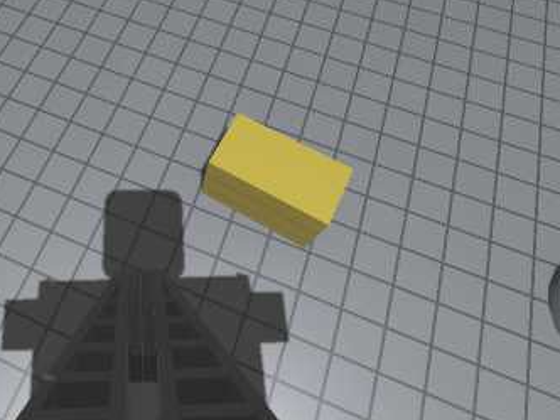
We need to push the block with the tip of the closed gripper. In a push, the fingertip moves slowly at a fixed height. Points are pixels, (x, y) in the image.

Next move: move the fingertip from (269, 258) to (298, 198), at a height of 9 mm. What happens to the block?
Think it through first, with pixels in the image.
In the image, it goes mostly up.
The center of mass is at (271, 181). Projected to the push's height, it's at (267, 188).
The push's line passes right of the center of mass.
Pushing up, right of the center of mass, turns it counterclockwise.
Answer: It slides, and turns counterclockwise by about 35° (seen from above).
